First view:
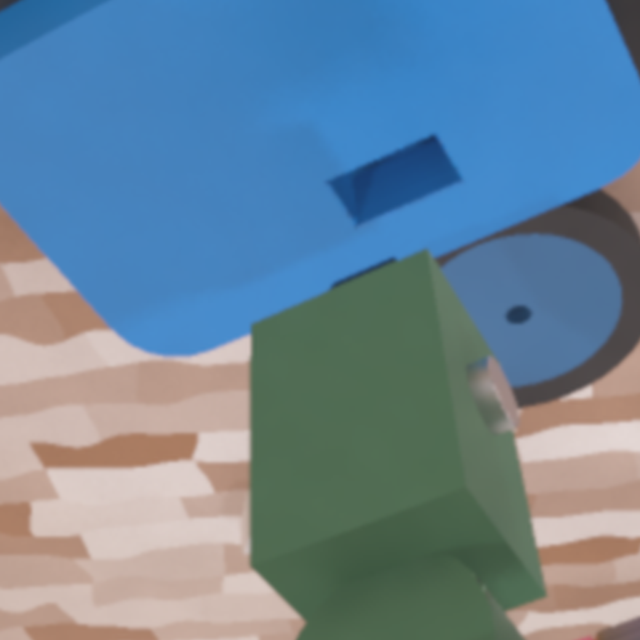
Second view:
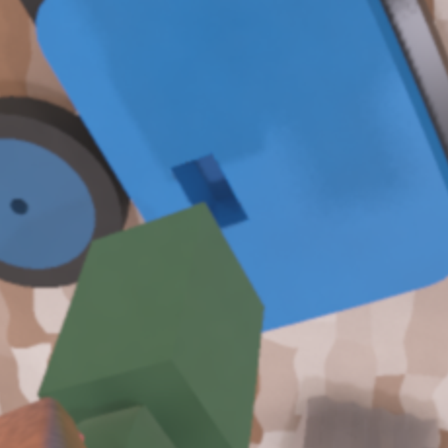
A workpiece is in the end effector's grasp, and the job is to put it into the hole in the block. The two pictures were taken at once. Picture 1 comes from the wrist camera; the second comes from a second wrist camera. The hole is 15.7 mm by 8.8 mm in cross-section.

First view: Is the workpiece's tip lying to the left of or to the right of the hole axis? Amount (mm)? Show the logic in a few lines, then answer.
Tip at (371, 280), hole at (395, 182)
Gap along the axis ≈ 18.3 mm
Pushed straight in, it lands at (361, 188)
Its miss has a component of 34.7 px to the left
Scale that way ≈ 7.56 px/mm
Offset = 34.7 / 7.56 = 4.6 mm
Final answer: 4.6 mm left
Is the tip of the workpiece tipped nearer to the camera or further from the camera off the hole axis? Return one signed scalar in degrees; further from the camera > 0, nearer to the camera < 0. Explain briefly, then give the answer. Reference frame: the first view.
If it were straight, the workpiece would be seen about 42° from end-on
It's seen about 40° from end-on
Its tail end leans 42 - 40 = 2° nearer to the camera, so its tip points further from the camera
Final answer: 2
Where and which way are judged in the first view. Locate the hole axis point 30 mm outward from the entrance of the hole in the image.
(418, 342)
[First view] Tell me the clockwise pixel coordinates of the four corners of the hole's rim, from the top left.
(327, 182), (435, 135), (463, 182), (357, 227)
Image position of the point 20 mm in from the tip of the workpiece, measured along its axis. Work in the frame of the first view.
(383, 396)
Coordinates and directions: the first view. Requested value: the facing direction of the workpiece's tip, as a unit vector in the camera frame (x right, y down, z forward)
[-0.09, -0.59, 0.80]
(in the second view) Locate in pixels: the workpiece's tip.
(188, 232)
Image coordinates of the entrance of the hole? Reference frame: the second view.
(209, 195)
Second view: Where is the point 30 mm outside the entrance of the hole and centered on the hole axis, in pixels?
(180, 297)
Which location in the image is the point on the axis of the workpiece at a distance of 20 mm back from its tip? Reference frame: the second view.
(171, 309)
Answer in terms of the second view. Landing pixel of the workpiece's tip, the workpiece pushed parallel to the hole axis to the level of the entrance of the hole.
(205, 174)
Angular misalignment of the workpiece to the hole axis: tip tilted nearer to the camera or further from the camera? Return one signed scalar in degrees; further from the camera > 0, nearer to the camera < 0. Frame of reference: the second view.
1
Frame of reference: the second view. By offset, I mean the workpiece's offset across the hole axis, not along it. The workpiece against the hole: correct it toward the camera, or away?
away
